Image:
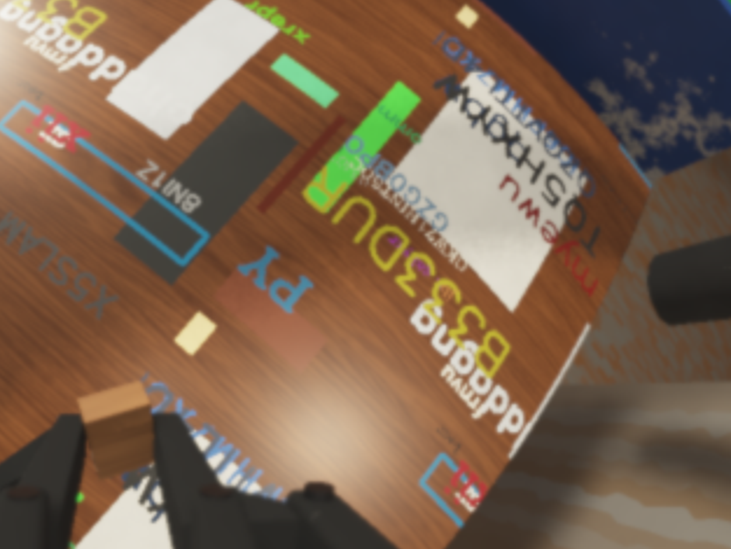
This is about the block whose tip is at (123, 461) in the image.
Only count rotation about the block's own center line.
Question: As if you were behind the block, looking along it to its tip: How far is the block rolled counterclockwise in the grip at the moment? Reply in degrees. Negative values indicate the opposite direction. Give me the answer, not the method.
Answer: +16.3
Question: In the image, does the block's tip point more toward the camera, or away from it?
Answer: away
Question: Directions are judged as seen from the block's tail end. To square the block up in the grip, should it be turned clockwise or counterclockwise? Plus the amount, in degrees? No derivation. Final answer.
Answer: clockwise, 16.3 degrees
